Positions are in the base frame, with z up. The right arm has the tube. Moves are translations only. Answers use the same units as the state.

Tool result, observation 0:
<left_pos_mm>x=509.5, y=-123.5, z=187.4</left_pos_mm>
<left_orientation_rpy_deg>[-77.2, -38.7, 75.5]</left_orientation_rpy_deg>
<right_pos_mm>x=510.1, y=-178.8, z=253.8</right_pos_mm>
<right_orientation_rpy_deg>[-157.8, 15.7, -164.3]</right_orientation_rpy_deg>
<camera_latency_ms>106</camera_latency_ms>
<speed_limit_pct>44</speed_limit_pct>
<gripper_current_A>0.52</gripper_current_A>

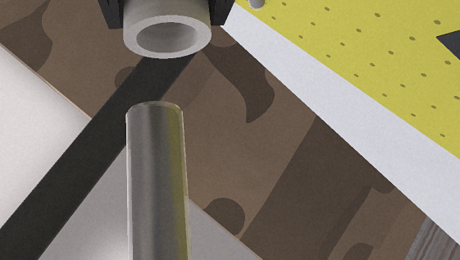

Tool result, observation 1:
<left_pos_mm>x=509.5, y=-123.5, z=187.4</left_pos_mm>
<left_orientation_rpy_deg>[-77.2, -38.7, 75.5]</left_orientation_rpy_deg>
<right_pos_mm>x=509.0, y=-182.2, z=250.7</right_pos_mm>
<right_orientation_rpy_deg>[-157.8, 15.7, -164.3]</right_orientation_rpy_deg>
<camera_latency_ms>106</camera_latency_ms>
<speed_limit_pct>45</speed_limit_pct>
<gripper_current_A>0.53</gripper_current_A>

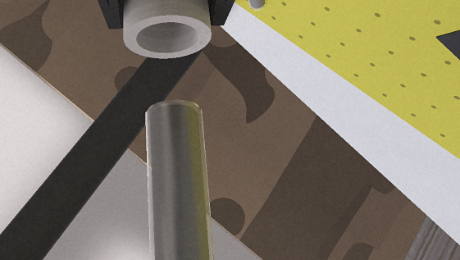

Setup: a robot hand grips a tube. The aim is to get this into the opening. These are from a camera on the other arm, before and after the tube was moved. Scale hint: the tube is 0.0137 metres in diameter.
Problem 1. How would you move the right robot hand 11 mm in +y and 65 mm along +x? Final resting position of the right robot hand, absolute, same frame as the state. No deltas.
x=574.0, y=-171.2, z=250.7
